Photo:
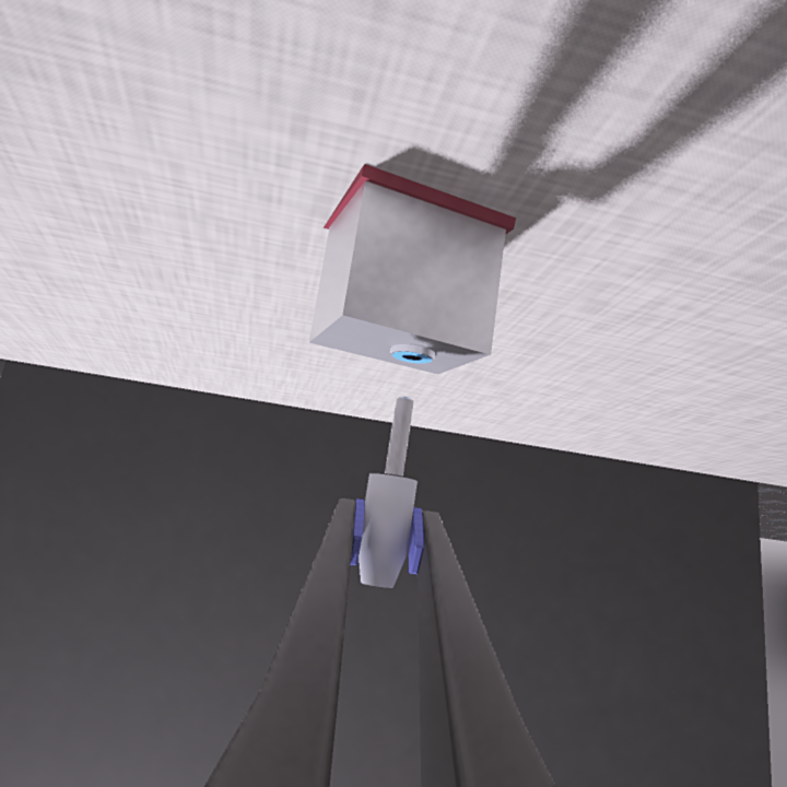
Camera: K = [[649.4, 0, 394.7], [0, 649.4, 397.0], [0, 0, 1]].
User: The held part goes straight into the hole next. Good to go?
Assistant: Yes. It's lined up and straight, so guide it straight in.
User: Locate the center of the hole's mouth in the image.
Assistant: [412, 357]
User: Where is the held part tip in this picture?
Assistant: [405, 397]
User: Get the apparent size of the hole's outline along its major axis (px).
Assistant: 21 px
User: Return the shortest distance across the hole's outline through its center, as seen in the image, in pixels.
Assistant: 6 px
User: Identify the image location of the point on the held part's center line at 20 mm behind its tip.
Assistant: [391, 486]
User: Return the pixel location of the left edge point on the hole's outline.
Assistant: [401, 355]
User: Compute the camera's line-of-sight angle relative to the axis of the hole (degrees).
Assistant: 75 degrees
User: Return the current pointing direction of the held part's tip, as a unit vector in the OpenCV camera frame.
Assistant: [0.15, -0.97, 0.20]
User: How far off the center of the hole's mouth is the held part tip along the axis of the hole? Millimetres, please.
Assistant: 9.3 mm
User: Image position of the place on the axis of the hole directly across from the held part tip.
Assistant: [406, 397]
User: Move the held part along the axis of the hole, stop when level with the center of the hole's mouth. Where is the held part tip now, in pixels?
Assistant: [411, 357]
